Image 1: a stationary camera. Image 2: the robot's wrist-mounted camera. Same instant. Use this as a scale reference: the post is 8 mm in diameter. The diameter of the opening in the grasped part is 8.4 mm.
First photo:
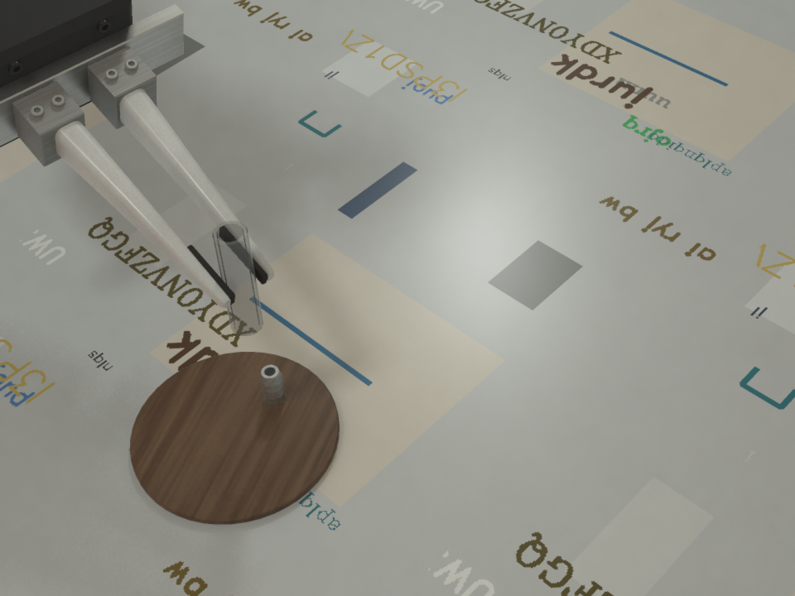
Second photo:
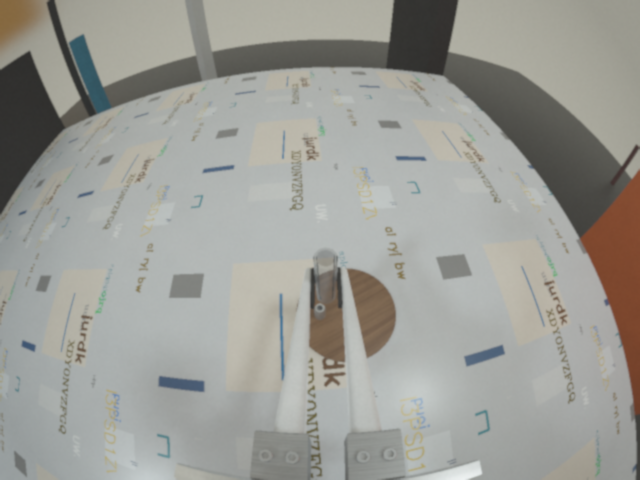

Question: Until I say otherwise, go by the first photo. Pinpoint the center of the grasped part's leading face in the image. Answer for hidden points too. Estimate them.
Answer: (247, 324)
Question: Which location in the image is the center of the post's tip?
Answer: (269, 371)
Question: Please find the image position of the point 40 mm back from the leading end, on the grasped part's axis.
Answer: (230, 237)
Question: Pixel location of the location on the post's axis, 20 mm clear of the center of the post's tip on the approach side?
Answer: (262, 334)
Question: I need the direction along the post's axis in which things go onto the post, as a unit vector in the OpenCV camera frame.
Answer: [0.05, 0.68, 0.73]
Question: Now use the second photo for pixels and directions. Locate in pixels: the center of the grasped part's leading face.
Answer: (326, 295)
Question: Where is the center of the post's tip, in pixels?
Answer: (319, 307)
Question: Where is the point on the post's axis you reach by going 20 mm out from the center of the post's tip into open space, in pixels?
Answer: (319, 296)
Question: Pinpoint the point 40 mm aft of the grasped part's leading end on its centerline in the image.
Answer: (325, 260)
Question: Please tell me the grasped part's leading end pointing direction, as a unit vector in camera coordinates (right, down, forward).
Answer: [0.03, 0.57, 0.82]
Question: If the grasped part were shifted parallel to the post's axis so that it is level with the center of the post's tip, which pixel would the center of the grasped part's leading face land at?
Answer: (325, 310)
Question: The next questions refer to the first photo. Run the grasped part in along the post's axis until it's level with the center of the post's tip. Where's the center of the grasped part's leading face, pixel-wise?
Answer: (257, 374)
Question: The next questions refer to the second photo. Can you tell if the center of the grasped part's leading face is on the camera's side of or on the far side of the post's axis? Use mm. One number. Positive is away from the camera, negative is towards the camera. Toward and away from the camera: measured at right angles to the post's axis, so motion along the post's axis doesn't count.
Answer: -1.8
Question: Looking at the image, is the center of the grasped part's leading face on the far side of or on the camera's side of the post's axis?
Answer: camera's side
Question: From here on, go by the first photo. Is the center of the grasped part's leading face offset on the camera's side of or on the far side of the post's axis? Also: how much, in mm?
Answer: camera's side, 0.1 mm
